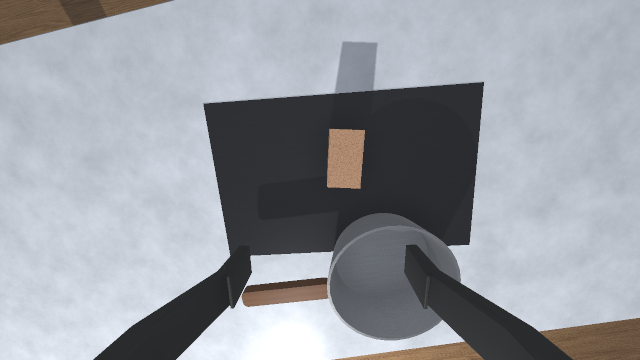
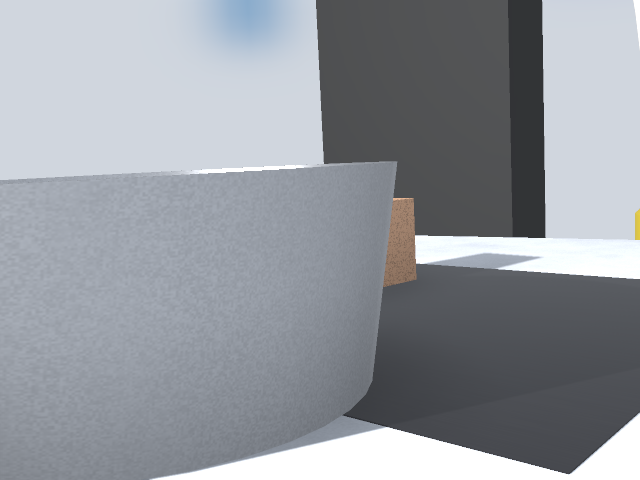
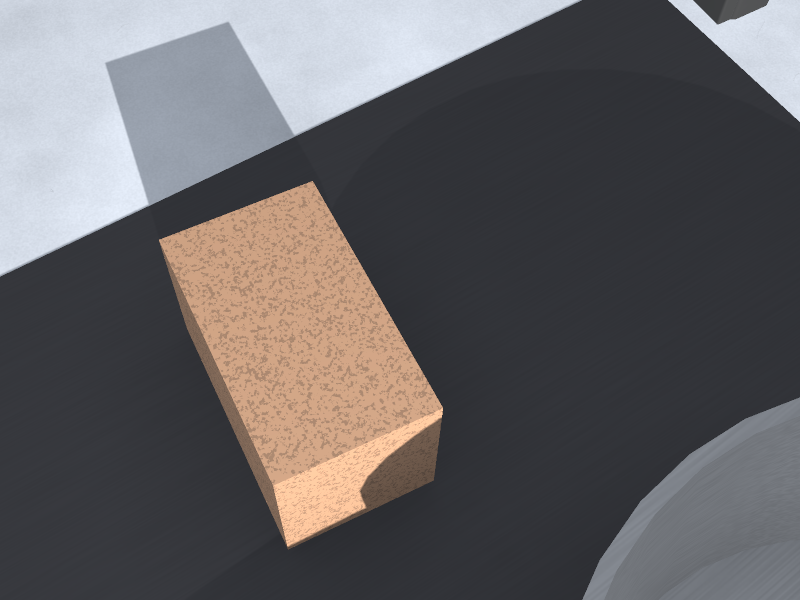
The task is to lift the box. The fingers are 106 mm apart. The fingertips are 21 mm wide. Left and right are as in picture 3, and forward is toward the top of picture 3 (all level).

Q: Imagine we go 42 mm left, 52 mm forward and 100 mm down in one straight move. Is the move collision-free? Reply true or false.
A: true
